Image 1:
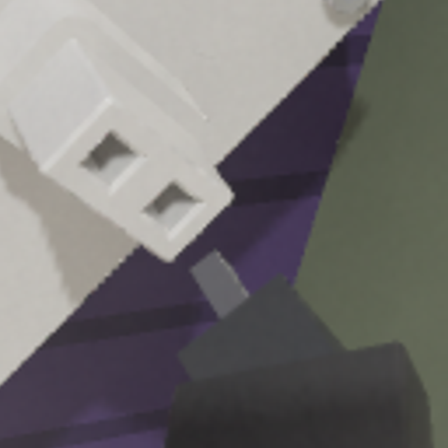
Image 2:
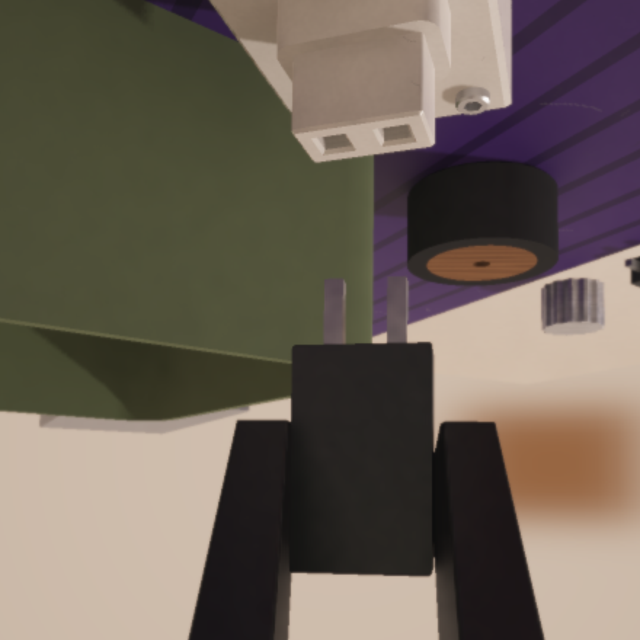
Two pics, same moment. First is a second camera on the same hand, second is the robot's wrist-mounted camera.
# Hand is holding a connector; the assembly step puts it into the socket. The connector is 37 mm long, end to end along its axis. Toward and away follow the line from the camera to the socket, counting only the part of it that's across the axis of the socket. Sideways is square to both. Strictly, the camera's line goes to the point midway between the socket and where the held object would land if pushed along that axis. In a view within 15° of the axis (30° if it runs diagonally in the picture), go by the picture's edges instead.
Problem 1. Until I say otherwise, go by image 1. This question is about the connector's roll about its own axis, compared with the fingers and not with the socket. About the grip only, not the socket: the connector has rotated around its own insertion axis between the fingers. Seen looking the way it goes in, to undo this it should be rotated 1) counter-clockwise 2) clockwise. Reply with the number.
2
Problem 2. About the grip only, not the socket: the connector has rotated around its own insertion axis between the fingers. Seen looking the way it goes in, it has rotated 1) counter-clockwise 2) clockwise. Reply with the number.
1
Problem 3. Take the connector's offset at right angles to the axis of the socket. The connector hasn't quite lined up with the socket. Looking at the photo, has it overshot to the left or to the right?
It has overshot to the right.
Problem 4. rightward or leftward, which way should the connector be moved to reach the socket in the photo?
leftward
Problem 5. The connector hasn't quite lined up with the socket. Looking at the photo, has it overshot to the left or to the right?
It has overshot to the right.
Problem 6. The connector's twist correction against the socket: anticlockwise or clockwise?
The twist correction is anticlockwise.
